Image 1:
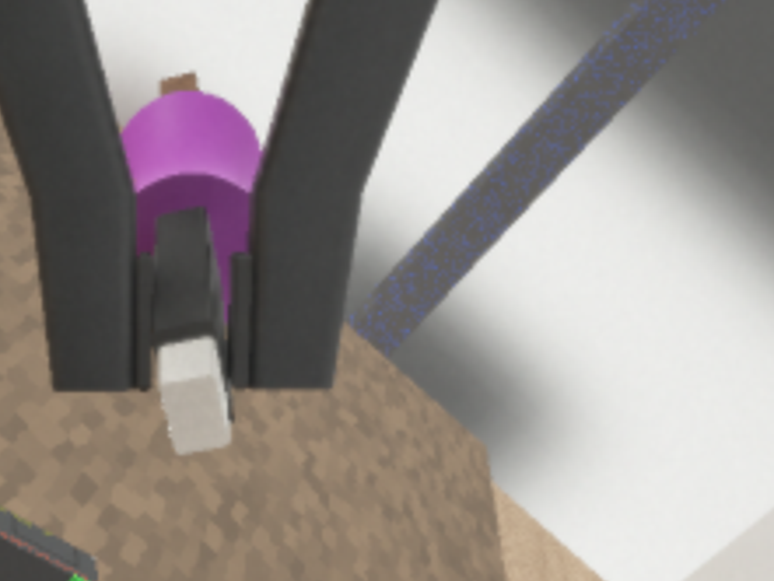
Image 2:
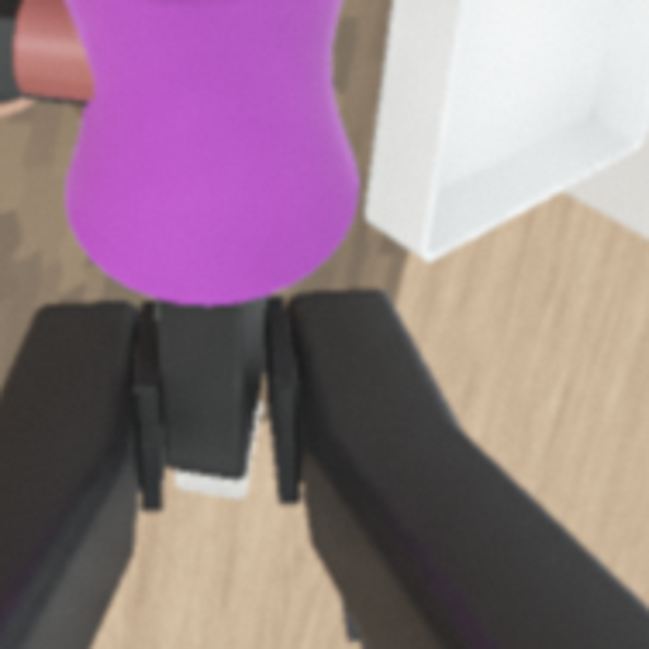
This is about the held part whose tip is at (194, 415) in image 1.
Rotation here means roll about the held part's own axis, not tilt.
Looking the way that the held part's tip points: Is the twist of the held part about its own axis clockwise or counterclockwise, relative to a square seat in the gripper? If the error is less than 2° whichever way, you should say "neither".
clockwise
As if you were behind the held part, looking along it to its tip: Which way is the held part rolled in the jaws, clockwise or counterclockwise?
clockwise
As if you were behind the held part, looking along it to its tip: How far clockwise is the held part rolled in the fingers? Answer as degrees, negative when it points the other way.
13
